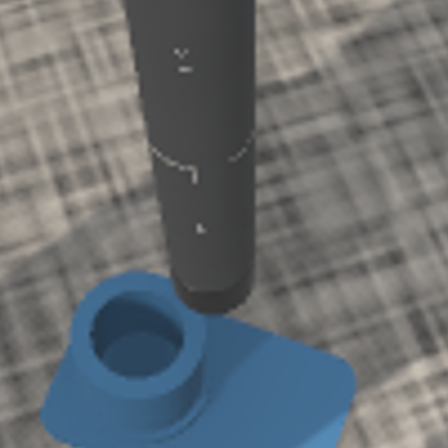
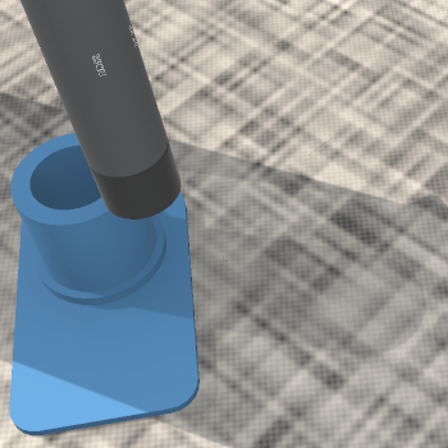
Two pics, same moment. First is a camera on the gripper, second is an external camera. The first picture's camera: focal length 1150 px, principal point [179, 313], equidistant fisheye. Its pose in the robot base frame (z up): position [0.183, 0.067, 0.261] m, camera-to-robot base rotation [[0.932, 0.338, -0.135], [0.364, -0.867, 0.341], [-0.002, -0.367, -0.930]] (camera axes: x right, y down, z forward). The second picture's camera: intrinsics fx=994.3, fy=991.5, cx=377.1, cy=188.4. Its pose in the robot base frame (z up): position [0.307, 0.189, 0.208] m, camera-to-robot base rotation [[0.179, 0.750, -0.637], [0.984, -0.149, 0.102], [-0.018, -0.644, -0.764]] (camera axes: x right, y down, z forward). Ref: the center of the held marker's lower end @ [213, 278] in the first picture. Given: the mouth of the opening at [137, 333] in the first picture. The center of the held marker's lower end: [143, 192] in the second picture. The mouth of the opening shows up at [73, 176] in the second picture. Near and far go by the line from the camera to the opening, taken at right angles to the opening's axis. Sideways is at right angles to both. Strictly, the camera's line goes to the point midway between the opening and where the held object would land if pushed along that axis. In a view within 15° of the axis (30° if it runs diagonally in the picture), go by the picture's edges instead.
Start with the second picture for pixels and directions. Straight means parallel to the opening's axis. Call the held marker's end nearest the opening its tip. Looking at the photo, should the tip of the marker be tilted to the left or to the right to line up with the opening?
To the left.

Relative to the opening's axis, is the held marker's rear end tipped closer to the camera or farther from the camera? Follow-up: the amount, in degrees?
farther, 3 degrees

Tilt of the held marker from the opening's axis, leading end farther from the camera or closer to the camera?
closer

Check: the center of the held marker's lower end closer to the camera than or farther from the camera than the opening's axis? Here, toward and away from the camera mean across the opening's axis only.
closer
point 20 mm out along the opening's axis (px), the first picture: [134, 298]
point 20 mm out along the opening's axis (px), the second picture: [50, 117]
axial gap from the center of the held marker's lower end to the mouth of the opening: 3.1 mm
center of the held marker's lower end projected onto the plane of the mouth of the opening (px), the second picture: [146, 201]
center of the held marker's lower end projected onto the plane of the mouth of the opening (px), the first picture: [213, 283]
